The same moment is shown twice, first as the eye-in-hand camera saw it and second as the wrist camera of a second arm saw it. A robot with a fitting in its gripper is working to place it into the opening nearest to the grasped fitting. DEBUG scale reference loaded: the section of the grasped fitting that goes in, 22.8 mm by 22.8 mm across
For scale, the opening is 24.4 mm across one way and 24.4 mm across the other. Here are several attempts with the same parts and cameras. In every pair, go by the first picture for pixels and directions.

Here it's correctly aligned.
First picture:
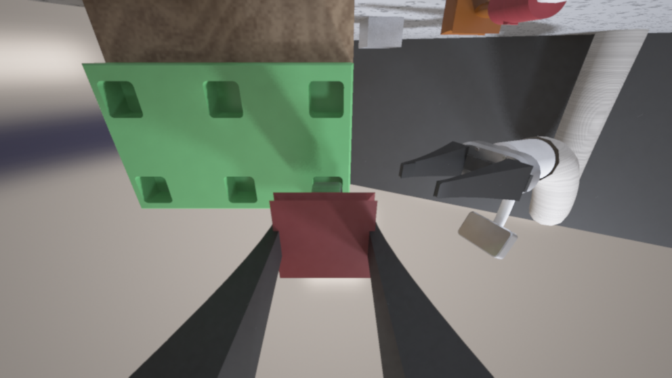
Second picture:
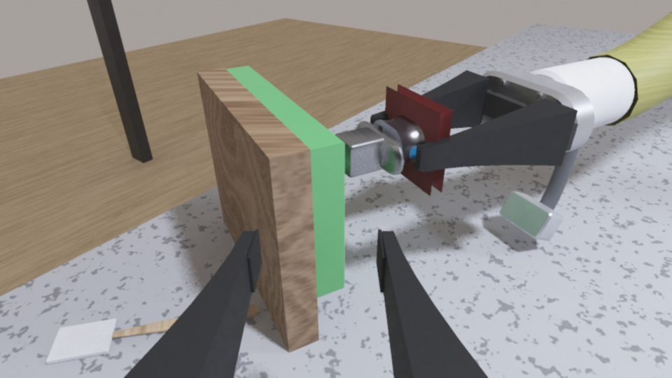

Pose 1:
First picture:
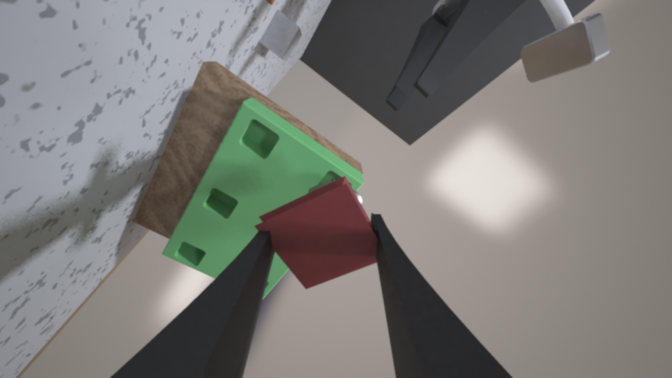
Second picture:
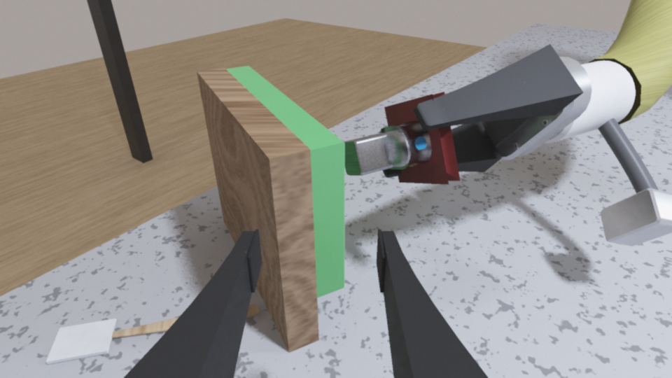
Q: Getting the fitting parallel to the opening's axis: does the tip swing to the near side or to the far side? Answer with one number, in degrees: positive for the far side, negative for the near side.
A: 0
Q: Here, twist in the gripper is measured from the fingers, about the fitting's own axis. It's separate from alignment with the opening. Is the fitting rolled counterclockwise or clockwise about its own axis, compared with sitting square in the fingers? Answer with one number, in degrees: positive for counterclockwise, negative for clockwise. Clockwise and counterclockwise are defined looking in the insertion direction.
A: 28
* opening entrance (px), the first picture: [333, 187]

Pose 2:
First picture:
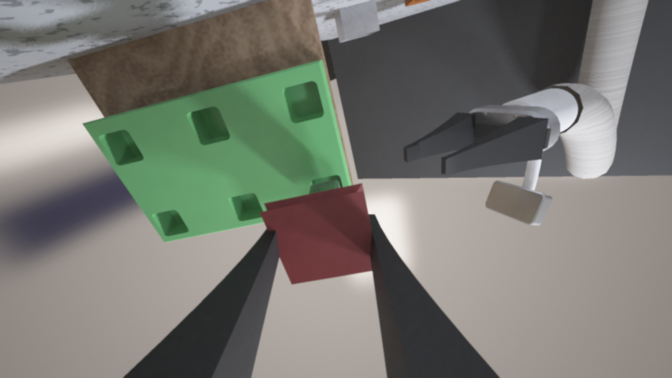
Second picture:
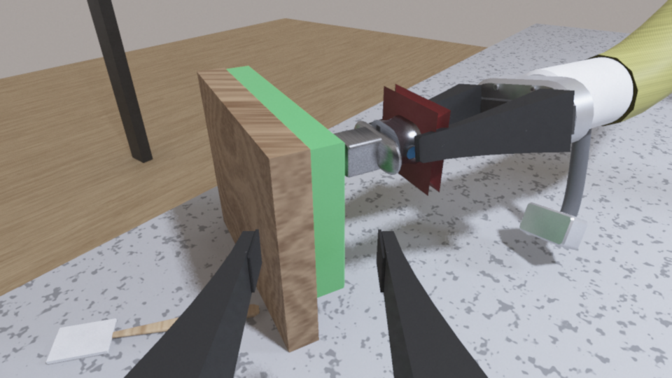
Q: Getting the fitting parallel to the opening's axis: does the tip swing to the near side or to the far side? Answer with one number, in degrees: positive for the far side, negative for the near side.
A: 0
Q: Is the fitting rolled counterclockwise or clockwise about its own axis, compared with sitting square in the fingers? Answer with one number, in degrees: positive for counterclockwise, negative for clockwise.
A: 13
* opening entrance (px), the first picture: [328, 190]
